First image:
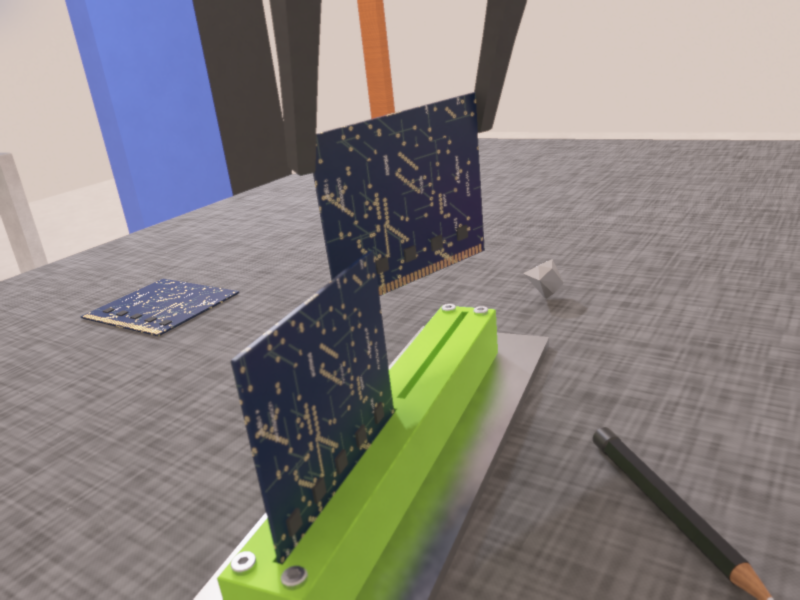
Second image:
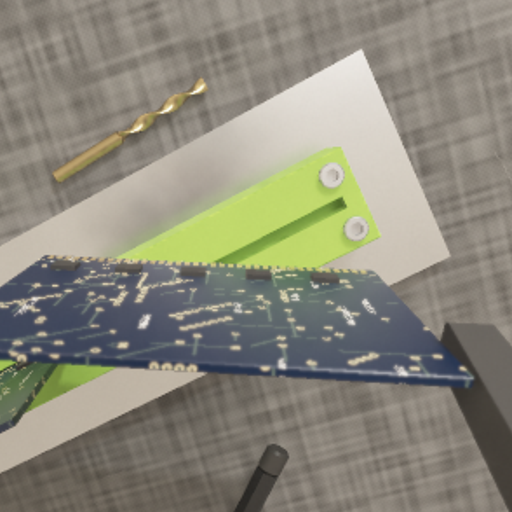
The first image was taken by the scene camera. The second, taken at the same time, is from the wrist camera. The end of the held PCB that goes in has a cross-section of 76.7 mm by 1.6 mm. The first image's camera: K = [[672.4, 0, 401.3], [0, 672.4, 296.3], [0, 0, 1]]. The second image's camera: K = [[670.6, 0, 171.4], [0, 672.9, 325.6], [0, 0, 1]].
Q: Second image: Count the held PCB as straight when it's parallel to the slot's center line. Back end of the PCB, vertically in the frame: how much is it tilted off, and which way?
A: 2.4°, down
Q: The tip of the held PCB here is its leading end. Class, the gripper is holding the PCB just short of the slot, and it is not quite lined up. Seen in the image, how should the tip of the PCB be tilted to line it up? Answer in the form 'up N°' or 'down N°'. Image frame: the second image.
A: down 2.4°
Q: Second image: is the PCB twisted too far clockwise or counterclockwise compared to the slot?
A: clockwise
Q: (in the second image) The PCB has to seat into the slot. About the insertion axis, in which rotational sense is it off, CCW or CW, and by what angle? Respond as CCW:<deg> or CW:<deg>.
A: CW:29.6
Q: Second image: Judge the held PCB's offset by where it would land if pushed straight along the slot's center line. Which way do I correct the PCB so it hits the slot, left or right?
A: right
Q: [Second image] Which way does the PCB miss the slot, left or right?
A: left
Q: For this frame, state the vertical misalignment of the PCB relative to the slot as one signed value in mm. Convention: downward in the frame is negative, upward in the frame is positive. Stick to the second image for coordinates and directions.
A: +5.7 mm
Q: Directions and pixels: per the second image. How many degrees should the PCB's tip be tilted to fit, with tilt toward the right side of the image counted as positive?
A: -2.3°
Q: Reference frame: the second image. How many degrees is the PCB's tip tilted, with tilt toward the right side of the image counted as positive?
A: 2.3°
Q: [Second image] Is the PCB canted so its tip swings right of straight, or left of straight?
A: Right
